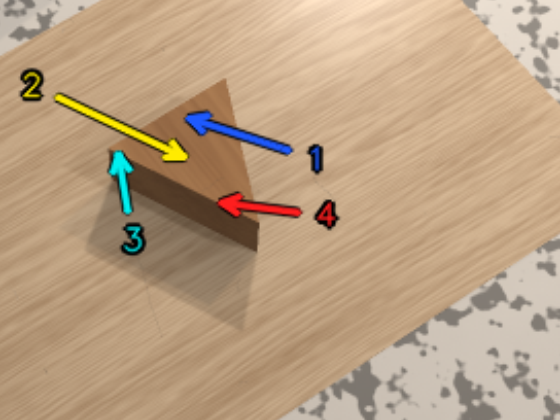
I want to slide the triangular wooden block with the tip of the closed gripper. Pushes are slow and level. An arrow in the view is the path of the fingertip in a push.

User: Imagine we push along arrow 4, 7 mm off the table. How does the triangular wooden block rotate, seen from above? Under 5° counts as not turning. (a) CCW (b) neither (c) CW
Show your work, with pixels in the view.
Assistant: The push goes from [297, 212] to [221, 202].
In the view, it goes mostly left.
The center of mass is at [197, 164]. Projected to the push's height, it's at [197, 172].
The push's line passes below the center of mass.
Pushing left, below the center of mass, turns it clockwise.
Answer: c
